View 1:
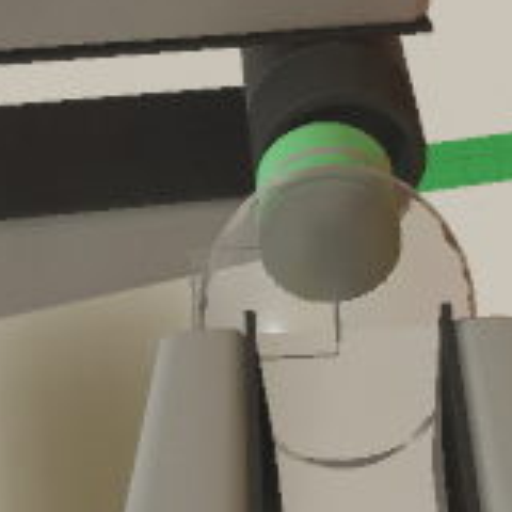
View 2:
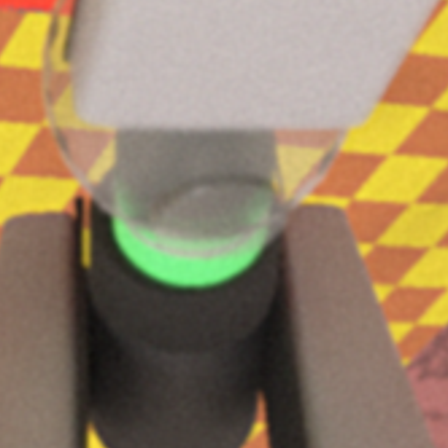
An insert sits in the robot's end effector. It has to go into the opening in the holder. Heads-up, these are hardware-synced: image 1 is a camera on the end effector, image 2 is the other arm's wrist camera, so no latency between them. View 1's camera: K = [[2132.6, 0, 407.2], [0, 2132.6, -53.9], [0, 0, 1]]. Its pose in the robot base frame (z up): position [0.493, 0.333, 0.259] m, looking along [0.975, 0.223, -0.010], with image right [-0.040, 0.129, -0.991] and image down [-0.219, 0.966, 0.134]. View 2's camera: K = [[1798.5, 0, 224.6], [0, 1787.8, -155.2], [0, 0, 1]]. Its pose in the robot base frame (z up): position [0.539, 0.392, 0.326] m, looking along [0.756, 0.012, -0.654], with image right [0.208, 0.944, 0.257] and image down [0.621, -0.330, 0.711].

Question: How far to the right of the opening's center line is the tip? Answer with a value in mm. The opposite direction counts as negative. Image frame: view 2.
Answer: +0.4
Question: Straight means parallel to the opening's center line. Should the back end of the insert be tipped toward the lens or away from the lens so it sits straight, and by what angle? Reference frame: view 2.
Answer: Away from the lens, 2°
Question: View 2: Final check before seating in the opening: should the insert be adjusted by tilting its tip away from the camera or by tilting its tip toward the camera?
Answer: It should be adjusted by tilting its tip 2° toward the camera.
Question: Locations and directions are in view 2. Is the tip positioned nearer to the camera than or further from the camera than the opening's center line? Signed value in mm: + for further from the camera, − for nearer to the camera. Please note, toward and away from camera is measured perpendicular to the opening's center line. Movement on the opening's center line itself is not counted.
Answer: -1.4
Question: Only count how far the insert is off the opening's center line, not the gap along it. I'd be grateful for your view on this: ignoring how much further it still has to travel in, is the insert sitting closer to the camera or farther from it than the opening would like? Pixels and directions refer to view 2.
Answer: closer
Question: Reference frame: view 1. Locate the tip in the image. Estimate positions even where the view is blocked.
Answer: (324, 177)
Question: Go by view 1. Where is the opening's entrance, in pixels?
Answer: (341, 164)
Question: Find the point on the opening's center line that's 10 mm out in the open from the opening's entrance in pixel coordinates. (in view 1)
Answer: (355, 244)
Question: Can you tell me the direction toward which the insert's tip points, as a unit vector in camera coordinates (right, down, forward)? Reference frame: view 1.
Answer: [-0.09, -0.47, 0.88]
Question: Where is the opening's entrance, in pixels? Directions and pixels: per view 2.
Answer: (185, 215)
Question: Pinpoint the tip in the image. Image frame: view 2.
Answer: (190, 220)
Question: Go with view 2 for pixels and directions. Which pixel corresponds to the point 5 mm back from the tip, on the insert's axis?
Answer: (193, 177)
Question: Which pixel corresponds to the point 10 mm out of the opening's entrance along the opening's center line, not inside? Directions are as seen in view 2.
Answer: (192, 121)
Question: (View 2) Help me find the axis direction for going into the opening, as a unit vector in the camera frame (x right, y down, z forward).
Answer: [-0.06, 0.73, 0.69]
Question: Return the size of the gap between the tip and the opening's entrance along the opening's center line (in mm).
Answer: 1.4
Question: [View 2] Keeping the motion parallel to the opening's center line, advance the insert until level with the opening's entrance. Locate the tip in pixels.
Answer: (190, 232)
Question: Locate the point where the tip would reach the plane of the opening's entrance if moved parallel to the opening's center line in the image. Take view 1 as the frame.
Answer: (322, 166)
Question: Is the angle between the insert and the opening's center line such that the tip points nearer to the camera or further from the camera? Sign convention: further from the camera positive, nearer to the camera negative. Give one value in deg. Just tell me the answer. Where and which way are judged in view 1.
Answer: +1
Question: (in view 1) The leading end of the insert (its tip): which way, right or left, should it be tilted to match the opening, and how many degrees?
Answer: Left, 2°
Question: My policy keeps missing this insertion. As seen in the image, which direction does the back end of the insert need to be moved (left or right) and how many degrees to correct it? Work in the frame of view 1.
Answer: Right, 2 degrees
